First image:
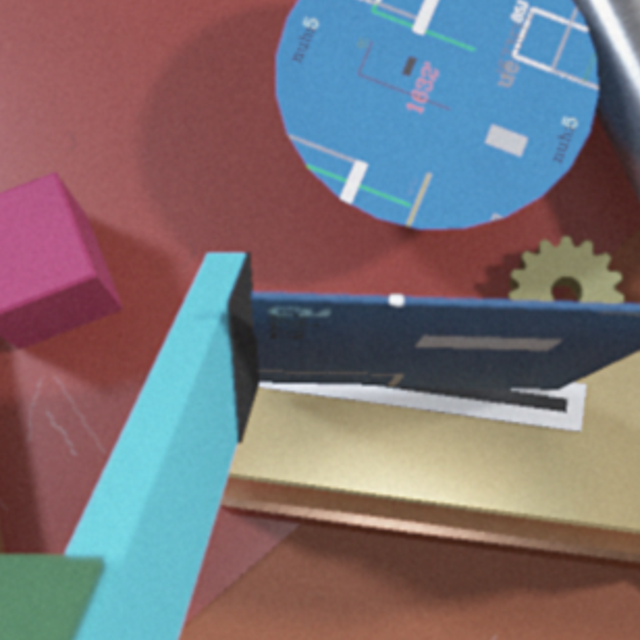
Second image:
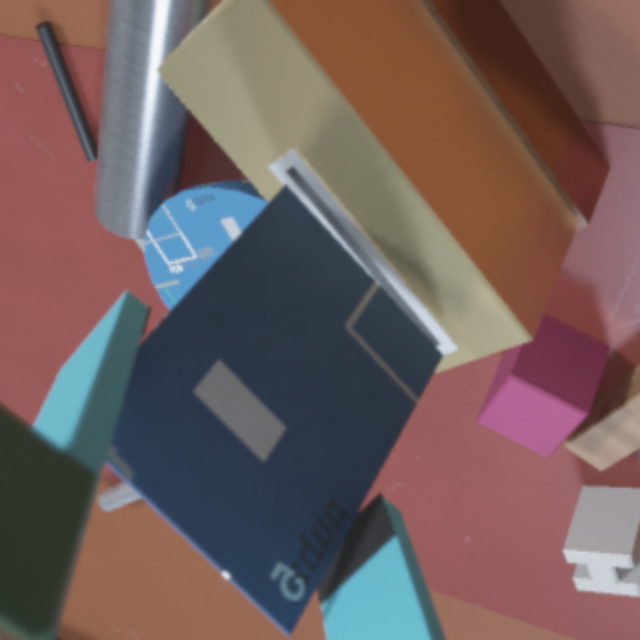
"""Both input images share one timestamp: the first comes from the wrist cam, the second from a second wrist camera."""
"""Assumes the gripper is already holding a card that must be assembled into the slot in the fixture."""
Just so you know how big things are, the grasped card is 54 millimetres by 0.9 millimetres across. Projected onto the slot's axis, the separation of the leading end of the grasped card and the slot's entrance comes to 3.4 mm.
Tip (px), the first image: [410, 384]
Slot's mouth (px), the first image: [415, 384]
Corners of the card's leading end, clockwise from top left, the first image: [266, 378], [551, 385], [551, 390], [266, 383]
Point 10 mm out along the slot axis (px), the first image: [417, 374]
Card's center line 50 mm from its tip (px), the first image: [448, 346]
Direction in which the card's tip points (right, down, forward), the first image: [-0.14, 0.16, 0.98]
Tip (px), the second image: [366, 271]
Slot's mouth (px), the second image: [366, 261]
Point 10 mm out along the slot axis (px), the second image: [350, 288]
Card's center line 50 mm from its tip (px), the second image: [272, 405]
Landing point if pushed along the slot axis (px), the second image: [371, 262]
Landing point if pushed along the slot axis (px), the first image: [410, 388]
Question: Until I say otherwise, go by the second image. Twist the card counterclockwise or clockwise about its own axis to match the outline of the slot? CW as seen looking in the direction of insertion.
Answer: Clockwise
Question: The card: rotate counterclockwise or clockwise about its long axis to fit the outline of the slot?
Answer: Clockwise
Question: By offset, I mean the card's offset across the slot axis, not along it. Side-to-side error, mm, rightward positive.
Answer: 1 mm
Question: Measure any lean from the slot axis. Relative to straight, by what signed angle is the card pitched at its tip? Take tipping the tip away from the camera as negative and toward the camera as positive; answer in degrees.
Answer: -5°
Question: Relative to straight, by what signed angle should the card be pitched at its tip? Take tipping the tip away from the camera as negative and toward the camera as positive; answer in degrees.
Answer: +5°
